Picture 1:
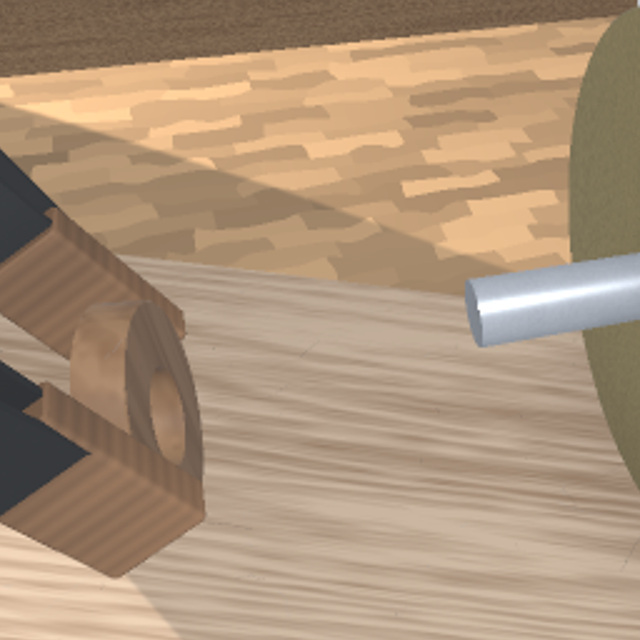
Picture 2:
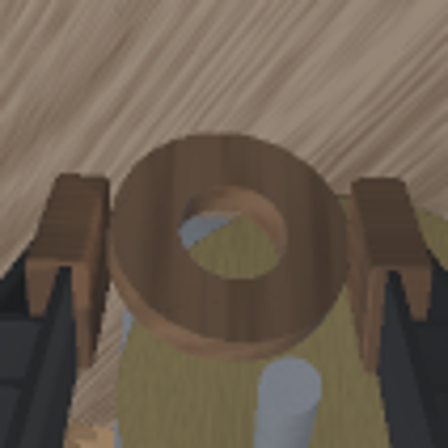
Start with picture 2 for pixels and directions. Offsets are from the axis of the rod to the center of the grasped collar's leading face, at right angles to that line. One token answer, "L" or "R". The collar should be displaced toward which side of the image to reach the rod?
R
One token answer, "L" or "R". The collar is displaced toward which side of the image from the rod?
L
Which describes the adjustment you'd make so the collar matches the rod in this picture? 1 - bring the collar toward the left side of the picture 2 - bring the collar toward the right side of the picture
2
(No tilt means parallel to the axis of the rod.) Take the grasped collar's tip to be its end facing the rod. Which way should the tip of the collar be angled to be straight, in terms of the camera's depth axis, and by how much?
Away from the camera, 1.8°
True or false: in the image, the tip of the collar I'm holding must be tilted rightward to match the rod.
True
